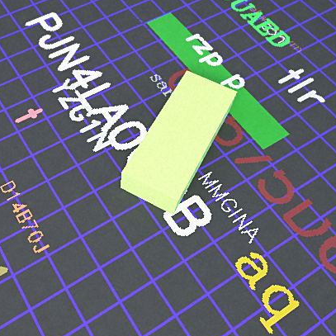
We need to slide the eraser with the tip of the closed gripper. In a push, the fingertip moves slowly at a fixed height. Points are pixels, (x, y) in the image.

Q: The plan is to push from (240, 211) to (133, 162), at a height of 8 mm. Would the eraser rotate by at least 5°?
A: Yes.
